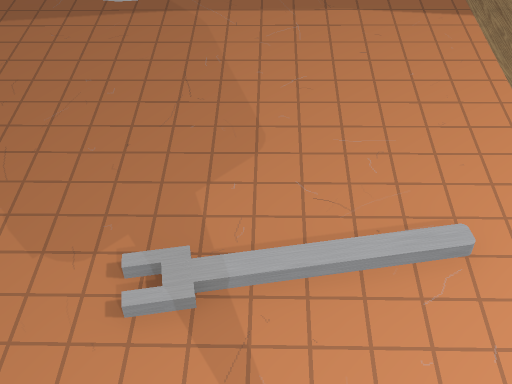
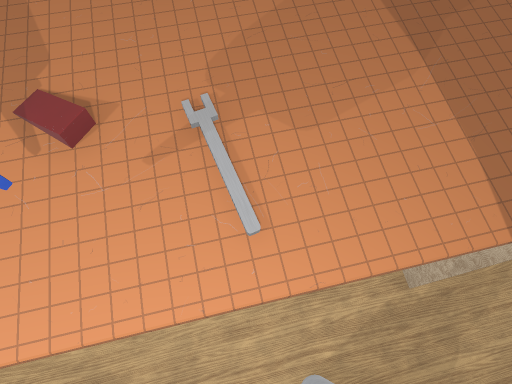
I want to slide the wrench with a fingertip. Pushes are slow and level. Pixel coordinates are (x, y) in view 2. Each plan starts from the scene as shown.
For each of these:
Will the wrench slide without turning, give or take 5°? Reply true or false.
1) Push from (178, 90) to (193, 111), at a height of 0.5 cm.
true
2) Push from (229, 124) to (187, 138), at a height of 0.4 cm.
false
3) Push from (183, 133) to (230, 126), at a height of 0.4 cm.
false
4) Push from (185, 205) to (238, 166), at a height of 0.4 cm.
false
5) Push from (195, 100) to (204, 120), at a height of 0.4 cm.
true
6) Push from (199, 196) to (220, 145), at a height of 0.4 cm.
true
